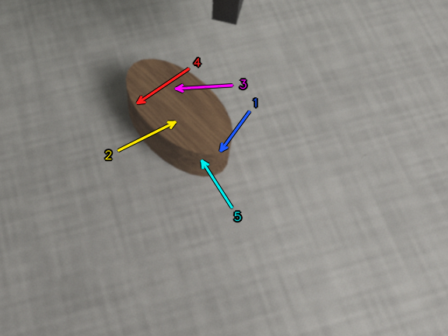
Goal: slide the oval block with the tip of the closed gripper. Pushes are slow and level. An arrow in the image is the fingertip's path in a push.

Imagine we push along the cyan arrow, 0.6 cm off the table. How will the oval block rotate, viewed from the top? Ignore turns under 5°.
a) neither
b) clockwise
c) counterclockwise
a
